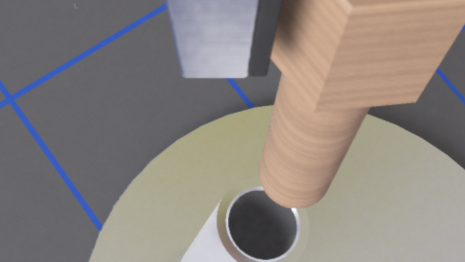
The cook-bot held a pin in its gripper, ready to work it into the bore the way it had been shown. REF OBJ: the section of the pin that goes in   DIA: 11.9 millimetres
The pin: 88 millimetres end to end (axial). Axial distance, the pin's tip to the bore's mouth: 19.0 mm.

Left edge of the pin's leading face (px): (258, 172)
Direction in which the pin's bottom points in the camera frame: [0.00, 0.43, 0.90]
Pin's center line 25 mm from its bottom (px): (312, 126)
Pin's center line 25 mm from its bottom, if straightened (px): (340, 115)
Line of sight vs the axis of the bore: 21 deg
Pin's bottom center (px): (295, 172)
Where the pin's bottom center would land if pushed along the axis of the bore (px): (267, 206)
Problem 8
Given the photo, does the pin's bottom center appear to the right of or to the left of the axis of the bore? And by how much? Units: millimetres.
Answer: Right, 0.9 mm
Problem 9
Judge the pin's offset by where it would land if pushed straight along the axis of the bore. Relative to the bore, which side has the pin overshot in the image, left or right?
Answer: Right
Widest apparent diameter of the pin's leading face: 74 px
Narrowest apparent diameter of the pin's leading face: 70 px
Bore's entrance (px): (263, 223)
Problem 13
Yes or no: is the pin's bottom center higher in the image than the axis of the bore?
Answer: Yes
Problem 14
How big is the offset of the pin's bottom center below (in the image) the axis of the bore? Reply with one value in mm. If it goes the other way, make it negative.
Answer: -3.1
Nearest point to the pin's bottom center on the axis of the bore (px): (290, 190)
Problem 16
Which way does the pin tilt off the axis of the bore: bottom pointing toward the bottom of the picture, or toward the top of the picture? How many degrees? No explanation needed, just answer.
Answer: Up, 4 deg
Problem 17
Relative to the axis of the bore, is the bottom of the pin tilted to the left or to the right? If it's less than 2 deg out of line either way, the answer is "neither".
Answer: Right
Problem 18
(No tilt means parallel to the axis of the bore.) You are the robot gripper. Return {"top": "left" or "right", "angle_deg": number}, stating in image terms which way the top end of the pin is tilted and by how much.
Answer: {"top": "left", "angle_deg": 10}
